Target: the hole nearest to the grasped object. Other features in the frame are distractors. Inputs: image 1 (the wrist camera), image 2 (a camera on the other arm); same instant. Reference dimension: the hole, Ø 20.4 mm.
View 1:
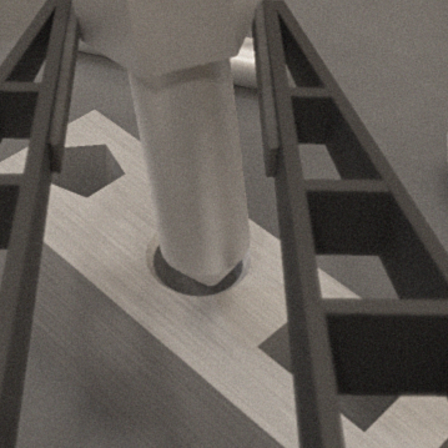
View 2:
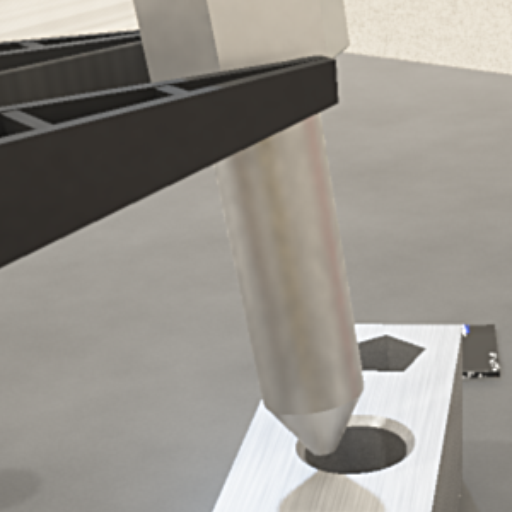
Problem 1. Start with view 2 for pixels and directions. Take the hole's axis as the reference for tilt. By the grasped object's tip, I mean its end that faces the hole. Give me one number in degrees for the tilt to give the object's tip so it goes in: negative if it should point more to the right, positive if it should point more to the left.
+5.7°
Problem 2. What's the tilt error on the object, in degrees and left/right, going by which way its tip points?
5.7° right
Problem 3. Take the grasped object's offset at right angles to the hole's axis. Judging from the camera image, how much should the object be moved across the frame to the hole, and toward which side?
6 mm toward the right
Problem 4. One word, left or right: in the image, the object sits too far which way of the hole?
left
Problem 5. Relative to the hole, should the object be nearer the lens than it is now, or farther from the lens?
Farther
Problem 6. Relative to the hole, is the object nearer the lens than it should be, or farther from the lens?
Nearer
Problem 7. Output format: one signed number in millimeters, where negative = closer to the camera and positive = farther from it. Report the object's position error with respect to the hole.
-7
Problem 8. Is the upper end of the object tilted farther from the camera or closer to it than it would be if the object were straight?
farther
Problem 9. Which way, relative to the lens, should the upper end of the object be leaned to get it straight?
Toward the lens
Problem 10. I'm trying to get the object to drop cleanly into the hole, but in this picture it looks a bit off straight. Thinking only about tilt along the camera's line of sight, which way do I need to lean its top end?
Toward the camera
